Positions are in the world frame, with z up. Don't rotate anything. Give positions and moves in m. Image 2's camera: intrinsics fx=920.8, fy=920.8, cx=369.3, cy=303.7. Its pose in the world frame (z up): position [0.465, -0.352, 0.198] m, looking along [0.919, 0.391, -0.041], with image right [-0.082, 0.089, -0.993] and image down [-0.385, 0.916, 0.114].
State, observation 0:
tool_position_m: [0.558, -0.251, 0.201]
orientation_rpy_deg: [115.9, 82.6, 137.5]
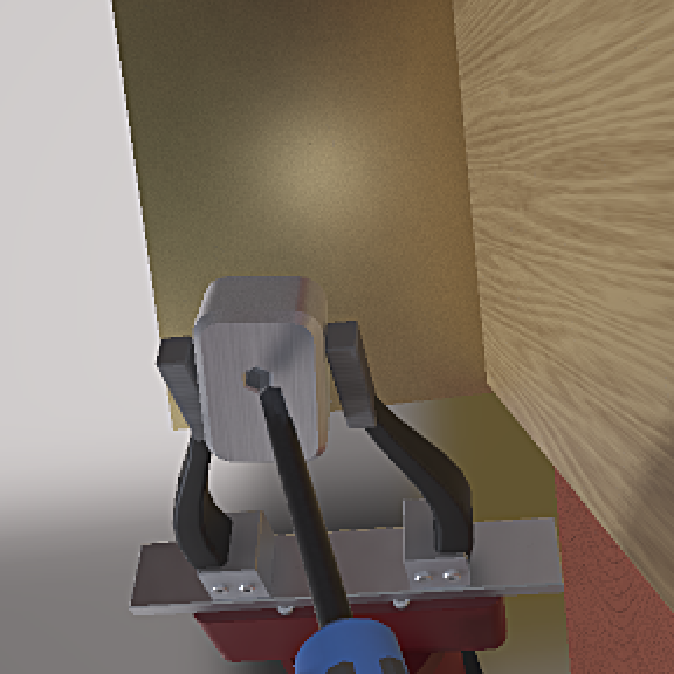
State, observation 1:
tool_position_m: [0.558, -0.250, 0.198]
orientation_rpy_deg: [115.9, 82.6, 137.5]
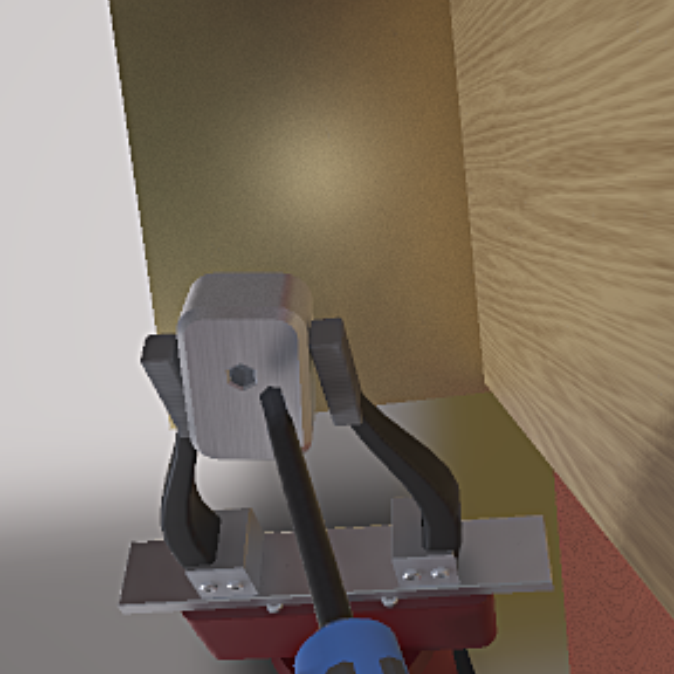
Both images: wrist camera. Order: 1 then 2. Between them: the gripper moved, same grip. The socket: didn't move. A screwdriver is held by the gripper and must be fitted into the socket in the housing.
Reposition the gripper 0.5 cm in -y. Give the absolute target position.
[0.558, -0.255, 0.198]
